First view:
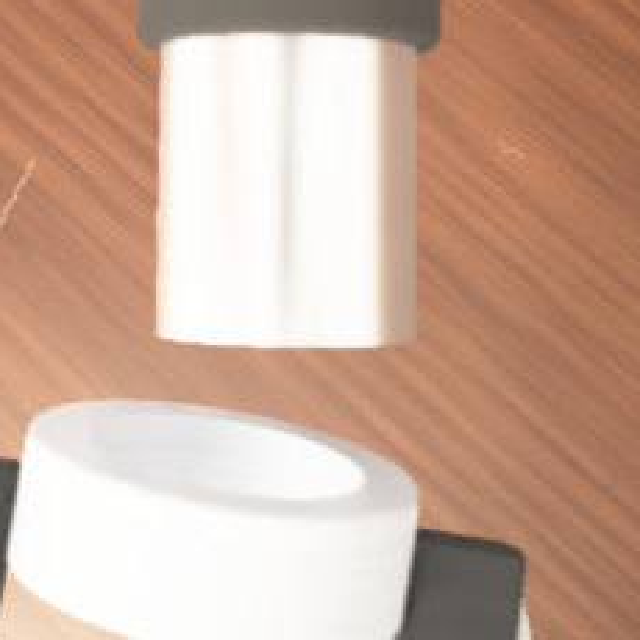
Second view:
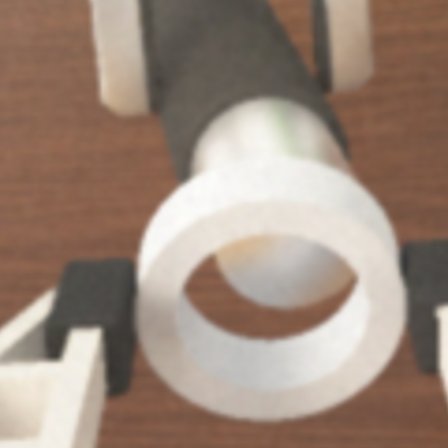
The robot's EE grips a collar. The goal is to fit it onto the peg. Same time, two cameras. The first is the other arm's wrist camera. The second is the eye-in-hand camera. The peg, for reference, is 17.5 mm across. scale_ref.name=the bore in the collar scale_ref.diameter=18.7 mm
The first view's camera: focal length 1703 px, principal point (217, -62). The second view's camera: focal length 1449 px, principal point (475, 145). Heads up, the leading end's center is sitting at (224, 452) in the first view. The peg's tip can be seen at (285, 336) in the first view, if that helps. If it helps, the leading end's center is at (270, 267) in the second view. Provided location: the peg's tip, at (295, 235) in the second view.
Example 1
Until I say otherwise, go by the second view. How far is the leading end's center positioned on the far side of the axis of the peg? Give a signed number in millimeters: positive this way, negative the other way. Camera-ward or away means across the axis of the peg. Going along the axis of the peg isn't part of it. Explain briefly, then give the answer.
The second view: leading end at (270, 267), peg at (295, 235)
The first view: leading end at (224, 452), peg at (285, 336)
Let g be the gap along the axis, d the offset away from the second view's camera, and s the offset to the right in the second view
s ≈ -3.7 mm
In the second view it looks 2.0 mm out along the axis: 0.46 g + 0.89 d + 0.02 s = 2.0
In the first view it looks 7.6 mm out along the axis: 1.0 g - 0.07 d + 0.02 s = 7.6
Solving: g = 7.6 mm, d = -1.6 mm
So: -1.6
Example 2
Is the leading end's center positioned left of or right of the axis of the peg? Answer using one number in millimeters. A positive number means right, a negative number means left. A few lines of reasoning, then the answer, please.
Leading end at (270, 267), peg at (295, 235)
Gap along the axis ≈ 7.5 mm
Pushed straight on, it lands at (258, 236)
Its miss has a component of 34.2 px left
Scale that way ≈ 9.36 px/mm
Offset = 34.2 / 9.36 = 3.7 mm
So: -3.7
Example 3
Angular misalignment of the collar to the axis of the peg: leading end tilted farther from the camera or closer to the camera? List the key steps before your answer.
Leading end at (270, 267)
10 mm back along its center line: (273, 323)
If it were straight, that would be at (287, 312)
The difference has a component of 5.6 px farther from the camera
At about 8.95 px/mm, that's 5.6 / 8.95 = 0.6 mm
Its rear end leans asin(0.6 / 10) = 3° that way, so its leading end points closer to the camera
So: Closer
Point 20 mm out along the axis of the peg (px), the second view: (333, 323)
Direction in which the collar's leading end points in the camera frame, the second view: [-0.15, -0.48, 0.87]
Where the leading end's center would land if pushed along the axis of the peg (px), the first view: (226, 336)
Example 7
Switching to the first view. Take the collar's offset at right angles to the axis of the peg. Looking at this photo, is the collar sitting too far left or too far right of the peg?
It's sitting too far left.
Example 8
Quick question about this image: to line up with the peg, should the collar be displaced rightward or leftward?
It should be displaced rightward.
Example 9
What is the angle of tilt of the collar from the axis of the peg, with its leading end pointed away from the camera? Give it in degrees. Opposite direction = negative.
-6
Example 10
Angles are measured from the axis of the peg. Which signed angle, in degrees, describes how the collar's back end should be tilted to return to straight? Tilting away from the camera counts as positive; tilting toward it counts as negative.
-6°
